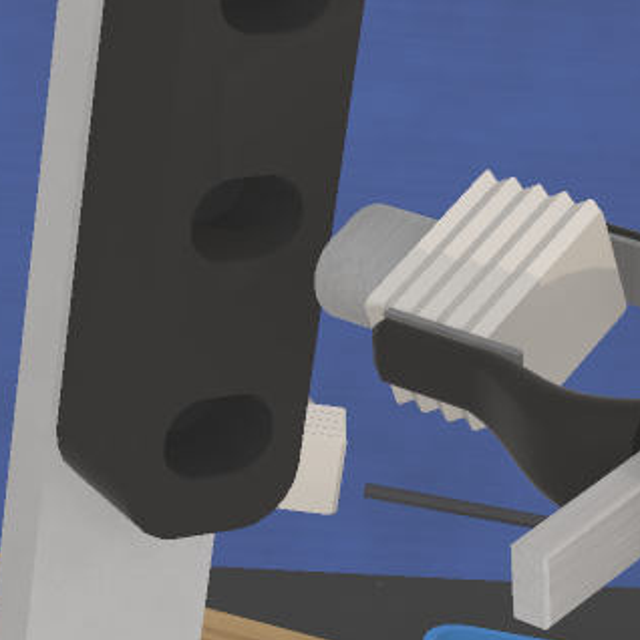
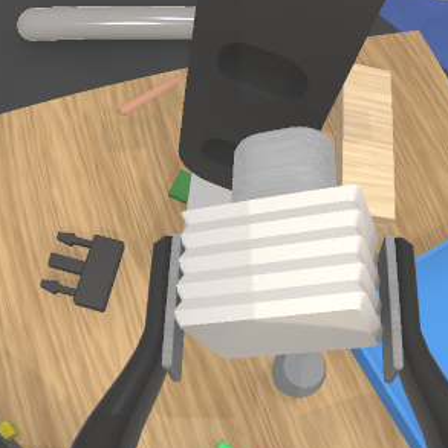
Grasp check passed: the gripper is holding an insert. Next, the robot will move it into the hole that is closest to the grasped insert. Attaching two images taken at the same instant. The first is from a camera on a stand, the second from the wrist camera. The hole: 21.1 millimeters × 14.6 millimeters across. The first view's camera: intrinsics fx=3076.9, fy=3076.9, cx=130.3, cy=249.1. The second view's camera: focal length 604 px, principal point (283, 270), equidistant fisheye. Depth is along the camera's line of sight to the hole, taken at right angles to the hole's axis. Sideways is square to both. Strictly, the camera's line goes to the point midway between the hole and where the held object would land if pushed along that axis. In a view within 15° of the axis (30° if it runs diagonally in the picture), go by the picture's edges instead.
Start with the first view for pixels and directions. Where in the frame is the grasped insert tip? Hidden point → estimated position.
(353, 258)
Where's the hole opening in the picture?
(247, 219)
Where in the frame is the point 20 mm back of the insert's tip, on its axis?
(454, 290)
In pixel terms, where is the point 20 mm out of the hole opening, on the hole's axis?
(314, 264)
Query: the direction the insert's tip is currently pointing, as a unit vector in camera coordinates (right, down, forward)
[-0.73, -0.24, 0.64]
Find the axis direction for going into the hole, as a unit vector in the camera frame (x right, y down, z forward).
[-0.49, -0.36, 0.79]
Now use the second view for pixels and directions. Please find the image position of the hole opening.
(262, 72)
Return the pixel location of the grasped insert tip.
(284, 149)
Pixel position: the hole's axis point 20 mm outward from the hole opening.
(229, 144)
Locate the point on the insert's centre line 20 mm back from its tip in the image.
(283, 236)
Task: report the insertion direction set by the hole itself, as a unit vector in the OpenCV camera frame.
[0.31, -0.87, 0.38]
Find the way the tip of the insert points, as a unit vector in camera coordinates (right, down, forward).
[0.01, -0.91, 0.41]
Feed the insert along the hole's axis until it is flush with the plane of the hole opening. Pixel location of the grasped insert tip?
(306, 95)
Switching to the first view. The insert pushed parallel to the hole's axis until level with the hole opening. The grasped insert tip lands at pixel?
(301, 224)
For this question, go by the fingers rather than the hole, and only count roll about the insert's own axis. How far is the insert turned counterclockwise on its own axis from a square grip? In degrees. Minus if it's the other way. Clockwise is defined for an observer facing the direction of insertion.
17
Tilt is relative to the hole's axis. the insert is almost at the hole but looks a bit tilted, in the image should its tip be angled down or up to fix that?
its tip should be angled up.
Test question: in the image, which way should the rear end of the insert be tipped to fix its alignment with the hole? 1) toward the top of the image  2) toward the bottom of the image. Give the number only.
2
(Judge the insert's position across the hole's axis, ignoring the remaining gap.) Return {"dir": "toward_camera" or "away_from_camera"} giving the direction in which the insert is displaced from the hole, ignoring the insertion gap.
{"dir": "away_from_camera"}
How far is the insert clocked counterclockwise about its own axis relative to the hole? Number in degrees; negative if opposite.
30
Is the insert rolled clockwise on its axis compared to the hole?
No
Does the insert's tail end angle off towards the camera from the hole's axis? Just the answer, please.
No
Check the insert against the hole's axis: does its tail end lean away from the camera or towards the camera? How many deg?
12° away
